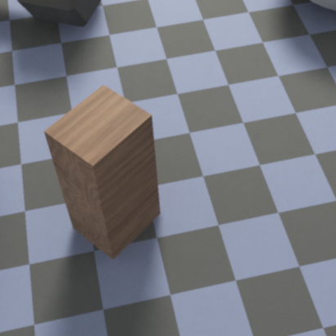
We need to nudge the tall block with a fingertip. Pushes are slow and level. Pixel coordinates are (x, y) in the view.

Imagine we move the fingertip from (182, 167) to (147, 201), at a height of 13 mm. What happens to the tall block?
It slides, and turns clockwise by about 15° (seen from above).
